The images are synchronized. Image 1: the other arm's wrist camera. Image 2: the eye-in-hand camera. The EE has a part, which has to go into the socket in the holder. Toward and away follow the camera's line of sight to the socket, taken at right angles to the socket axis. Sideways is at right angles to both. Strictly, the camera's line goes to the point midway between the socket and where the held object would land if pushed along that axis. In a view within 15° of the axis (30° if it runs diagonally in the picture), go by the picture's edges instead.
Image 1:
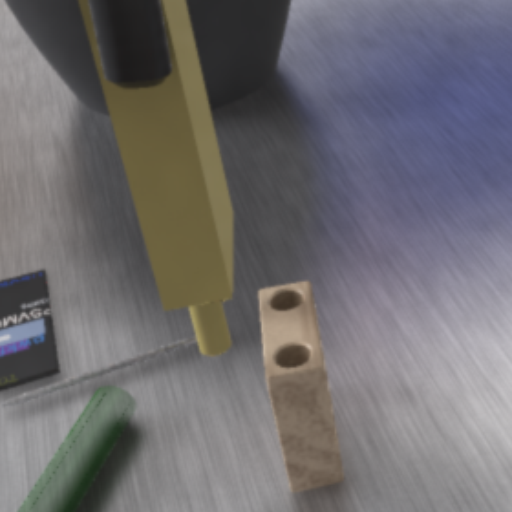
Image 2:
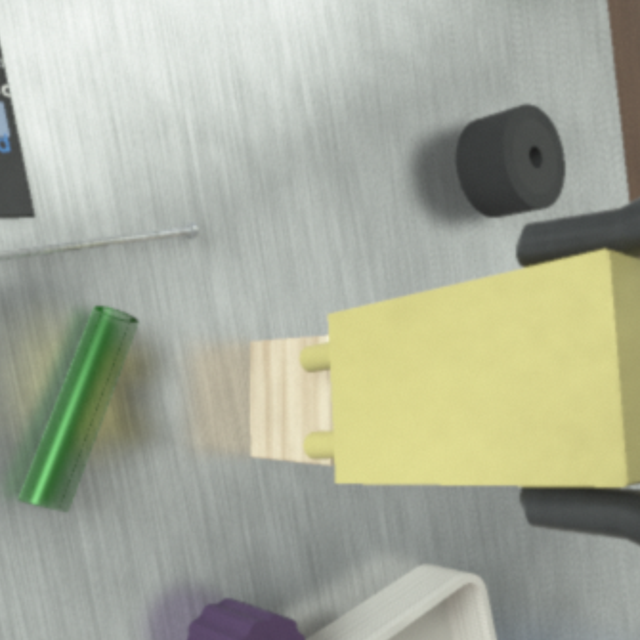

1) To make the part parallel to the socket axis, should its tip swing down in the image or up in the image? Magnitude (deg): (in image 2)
4° up

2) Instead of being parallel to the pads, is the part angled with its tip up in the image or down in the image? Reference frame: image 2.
down

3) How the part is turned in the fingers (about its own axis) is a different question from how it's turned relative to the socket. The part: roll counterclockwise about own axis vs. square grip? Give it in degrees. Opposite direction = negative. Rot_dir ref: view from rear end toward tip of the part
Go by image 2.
-1

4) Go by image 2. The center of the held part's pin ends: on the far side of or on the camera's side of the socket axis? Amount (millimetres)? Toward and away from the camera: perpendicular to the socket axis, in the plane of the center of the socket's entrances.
13.4 mm to the camera's side

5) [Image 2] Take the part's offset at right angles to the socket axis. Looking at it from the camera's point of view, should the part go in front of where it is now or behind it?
behind
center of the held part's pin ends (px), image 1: (217, 322)
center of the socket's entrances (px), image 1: (289, 325)
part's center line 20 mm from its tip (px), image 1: (195, 234)
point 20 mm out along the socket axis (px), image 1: (273, 244)
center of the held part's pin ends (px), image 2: (311, 402)
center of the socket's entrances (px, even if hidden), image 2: (347, 399)
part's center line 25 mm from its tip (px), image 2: (388, 393)
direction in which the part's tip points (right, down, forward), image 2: [-0.73, 0.10, 0.68]
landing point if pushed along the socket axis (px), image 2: (299, 402)
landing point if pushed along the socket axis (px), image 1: (221, 338)

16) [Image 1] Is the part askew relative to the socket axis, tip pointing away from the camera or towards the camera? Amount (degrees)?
4° towards

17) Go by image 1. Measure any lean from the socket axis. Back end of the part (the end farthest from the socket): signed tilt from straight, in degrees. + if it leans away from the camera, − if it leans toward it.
4°
